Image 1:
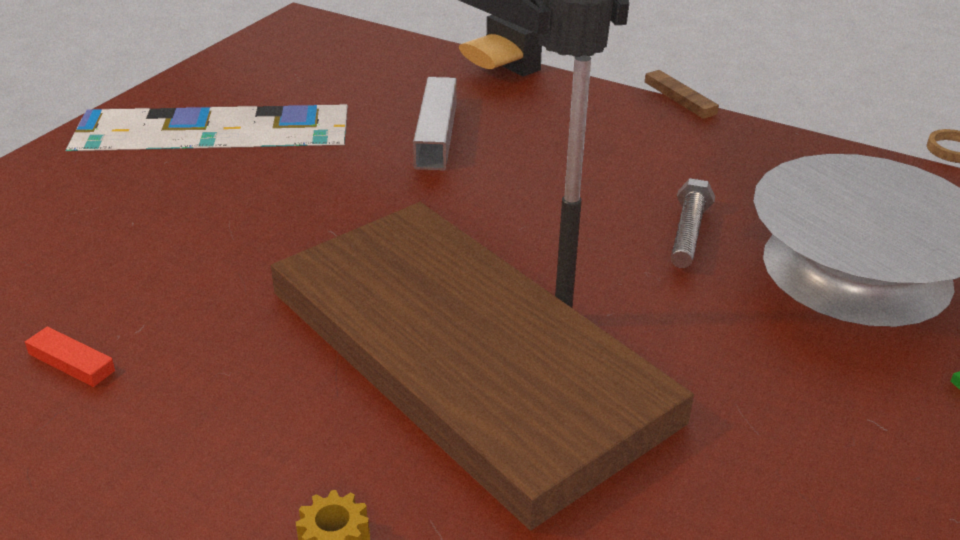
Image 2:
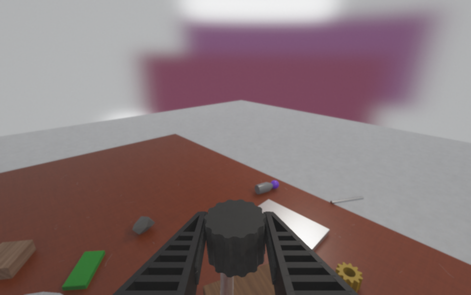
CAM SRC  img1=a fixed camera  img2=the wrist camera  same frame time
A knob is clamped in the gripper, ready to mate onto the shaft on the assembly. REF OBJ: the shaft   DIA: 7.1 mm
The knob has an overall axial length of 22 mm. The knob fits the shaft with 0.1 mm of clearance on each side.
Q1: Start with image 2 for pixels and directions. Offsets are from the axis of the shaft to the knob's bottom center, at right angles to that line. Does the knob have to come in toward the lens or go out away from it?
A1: out
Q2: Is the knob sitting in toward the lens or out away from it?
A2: in
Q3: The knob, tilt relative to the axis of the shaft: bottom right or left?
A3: Right
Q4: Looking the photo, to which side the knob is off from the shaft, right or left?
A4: Right
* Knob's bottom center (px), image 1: [572, 42]
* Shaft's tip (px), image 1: [582, 57]
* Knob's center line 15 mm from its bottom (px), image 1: [576, 7]
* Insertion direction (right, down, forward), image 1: [-0.01, 0.80, 0.59]
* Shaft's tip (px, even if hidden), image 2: [226, 260]
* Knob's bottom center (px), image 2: [236, 252]
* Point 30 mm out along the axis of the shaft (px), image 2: [226, 213]
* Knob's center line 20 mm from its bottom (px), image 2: [235, 220]
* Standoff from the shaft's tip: 7.0 mm
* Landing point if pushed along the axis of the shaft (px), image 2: [236, 263]
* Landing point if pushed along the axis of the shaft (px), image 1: [571, 57]
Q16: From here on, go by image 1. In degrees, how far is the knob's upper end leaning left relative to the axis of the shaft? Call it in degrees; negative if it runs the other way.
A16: -2.4
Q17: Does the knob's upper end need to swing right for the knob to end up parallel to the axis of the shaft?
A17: No
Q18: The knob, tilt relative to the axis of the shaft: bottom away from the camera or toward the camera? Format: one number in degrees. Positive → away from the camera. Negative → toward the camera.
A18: -0.9
